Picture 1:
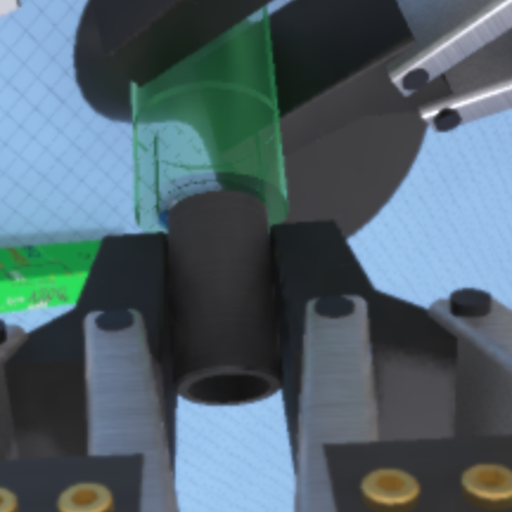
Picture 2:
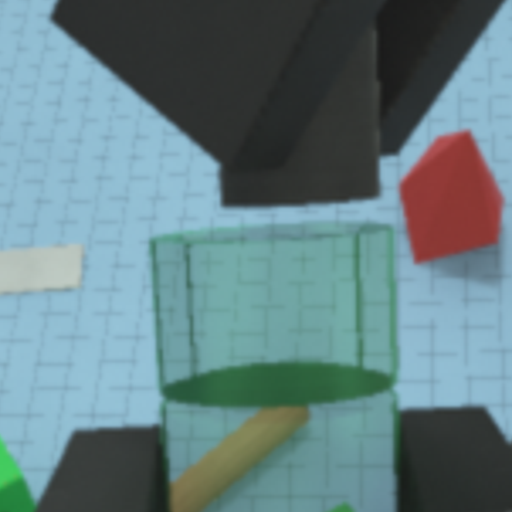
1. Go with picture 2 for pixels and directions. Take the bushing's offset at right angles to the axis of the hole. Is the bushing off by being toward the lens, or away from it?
Toward the lens, 3 mm.
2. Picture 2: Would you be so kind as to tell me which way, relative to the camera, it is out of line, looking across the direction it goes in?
Toward the camera
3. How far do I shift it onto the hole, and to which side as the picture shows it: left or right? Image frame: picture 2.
3 mm to the left
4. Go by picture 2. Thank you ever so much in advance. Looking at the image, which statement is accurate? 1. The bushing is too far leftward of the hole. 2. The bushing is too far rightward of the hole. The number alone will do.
2
